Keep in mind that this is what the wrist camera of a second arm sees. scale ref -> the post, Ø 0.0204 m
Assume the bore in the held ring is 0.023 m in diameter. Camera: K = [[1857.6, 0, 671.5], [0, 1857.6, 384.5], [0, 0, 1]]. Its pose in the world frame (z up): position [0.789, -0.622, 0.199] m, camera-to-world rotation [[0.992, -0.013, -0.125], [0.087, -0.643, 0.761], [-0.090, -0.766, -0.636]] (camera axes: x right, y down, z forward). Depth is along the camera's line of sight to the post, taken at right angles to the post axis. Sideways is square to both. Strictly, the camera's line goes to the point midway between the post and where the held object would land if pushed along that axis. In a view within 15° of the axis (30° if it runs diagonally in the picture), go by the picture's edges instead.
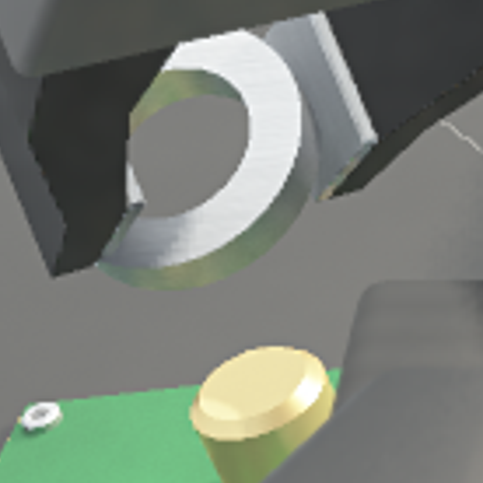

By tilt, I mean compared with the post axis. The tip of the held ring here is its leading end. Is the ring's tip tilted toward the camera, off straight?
No.
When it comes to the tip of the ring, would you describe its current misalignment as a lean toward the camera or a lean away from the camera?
Away
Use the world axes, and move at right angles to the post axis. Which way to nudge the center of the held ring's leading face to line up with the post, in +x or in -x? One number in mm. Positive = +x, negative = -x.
-2.4
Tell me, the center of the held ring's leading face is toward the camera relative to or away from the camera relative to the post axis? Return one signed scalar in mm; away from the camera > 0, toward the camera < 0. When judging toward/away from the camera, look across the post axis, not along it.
+3.2
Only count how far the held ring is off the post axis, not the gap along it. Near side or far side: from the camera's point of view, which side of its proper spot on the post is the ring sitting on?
Far side
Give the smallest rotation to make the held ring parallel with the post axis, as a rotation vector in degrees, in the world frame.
[-28, -2, -3]
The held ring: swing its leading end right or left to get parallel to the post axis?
Left
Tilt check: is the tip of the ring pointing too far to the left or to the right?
right
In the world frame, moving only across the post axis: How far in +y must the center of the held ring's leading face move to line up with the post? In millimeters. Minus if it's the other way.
-5.1
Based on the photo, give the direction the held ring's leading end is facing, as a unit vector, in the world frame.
[0.07, 0.47, -0.88]
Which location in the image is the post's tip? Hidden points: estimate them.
(252, 382)
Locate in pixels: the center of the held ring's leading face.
(192, 168)
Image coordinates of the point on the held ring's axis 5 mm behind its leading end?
(176, 150)
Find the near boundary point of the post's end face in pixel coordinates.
(265, 411)
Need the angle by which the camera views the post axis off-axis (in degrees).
56
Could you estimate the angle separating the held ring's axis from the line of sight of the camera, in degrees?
38
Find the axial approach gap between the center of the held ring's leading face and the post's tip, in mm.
34.0
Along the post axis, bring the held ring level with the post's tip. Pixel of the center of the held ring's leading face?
(277, 358)
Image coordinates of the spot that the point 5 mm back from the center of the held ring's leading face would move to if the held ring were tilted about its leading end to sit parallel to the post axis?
(178, 137)
